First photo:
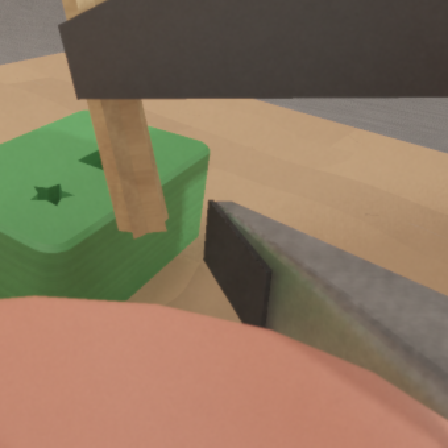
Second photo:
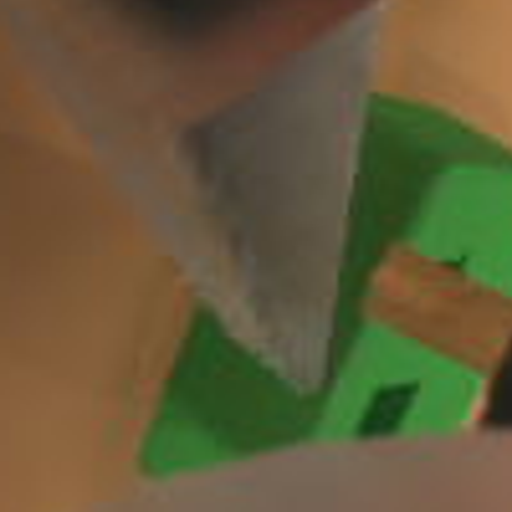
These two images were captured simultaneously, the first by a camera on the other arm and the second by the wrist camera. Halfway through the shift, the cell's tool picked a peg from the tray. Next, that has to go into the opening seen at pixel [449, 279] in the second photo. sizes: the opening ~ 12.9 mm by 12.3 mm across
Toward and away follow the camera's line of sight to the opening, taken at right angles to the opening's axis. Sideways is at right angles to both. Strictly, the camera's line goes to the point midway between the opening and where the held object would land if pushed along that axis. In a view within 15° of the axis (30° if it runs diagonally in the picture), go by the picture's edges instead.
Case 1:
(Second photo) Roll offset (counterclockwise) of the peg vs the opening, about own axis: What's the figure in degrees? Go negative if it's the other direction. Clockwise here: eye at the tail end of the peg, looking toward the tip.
27

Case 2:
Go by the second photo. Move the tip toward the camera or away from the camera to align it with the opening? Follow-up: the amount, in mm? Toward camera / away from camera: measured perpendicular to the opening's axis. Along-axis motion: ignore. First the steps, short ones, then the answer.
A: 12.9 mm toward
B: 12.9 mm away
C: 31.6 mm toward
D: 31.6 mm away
The second photo: tip at (378, 276), opening at (449, 279)
The first photo: tip at (145, 227), opening at (51, 194)
Let g be the gap along the axis, d the offset away from the second photo's camera, and s the offset downward in the second photo
s ≈ 6.0 mm
In the second photo it looks -9.3 mm out along the axis: 0.91 g + 0.42 d - 0.01 s = -9.3
In the first photo it looks 22.4 mm across the axis (right is positive): -0.55 d + 0.84 s = 22.4
Solving: g = 4.4 mm, d = -31.6 mm
So: D

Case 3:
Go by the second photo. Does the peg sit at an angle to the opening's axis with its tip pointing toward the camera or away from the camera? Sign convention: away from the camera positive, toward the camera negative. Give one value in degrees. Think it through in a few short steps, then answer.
If it were straight, the peg would be seen about 62° from end-on
It's seen about 80° from end-on
Its tail end leans 80 - 62 = 18° away from the camera, so its tip points toward the camera
So: -18

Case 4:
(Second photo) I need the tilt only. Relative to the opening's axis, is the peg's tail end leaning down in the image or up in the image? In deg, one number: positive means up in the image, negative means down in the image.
7
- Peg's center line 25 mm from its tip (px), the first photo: (121, 126)
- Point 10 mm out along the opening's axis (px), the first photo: (51, 161)
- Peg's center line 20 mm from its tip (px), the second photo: (497, 335)
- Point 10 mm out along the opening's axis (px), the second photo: (493, 307)
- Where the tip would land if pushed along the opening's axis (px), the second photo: (357, 261)
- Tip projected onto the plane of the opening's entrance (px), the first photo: (143, 243)

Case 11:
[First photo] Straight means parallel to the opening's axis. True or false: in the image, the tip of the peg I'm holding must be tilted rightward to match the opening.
False

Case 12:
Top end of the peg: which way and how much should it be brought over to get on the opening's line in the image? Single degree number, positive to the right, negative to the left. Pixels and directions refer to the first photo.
16°
